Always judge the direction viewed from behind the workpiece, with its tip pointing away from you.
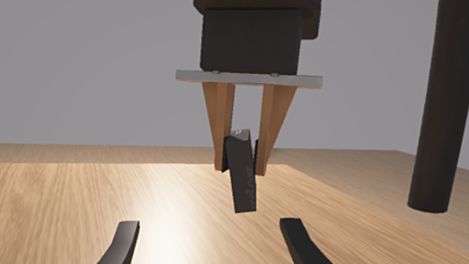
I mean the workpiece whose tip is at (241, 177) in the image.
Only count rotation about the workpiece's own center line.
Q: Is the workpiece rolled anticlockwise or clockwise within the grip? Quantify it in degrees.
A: 12 deg clockwise
